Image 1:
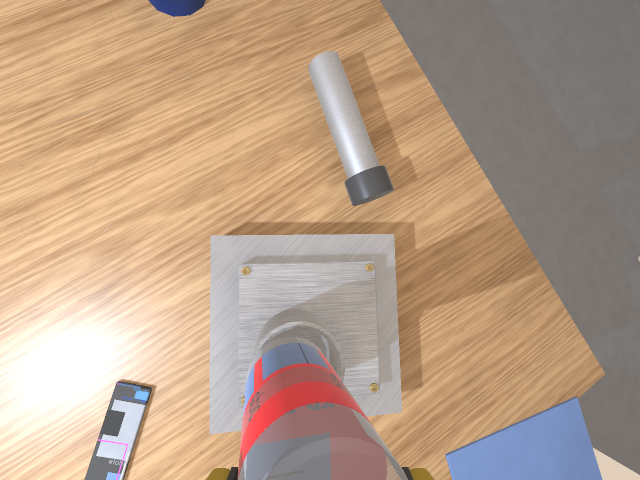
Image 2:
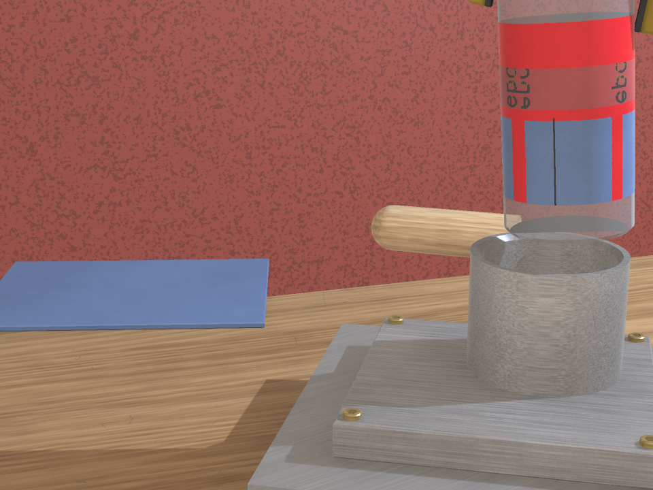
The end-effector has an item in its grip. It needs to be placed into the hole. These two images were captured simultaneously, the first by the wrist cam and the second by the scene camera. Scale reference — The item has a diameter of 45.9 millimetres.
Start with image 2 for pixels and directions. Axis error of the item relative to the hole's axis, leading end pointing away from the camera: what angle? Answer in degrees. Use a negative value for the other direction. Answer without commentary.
-1
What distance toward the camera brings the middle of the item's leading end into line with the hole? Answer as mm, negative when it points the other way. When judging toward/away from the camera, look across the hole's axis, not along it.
-0.1
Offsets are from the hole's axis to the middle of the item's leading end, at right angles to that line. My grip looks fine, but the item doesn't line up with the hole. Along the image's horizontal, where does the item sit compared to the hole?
To the right of it.
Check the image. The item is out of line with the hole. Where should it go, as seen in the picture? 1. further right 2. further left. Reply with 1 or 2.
2
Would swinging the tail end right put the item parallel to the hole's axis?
Yes
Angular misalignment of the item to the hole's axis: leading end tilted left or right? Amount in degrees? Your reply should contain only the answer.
Right, 4°
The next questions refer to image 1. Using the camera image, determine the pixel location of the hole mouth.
(298, 370)
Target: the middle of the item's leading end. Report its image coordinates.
(288, 377)
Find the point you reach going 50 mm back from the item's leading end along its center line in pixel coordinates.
(302, 431)
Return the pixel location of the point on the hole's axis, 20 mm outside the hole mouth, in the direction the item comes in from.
(301, 384)
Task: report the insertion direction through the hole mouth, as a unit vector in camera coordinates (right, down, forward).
[-0.15, 0.08, 0.99]
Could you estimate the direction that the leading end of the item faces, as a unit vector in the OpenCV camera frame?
[-0.22, 0.06, 0.97]
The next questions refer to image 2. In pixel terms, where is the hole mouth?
(549, 252)
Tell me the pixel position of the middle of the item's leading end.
(568, 229)
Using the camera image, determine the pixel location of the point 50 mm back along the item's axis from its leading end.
(566, 90)
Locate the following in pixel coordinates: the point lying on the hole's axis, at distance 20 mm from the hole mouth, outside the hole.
(552, 198)
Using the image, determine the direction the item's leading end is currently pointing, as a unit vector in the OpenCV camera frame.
[0.07, 0.97, 0.25]
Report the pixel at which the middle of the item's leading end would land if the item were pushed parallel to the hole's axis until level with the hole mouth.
(567, 253)
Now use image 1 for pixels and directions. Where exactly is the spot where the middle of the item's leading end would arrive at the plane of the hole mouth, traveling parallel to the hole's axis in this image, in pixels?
(287, 370)
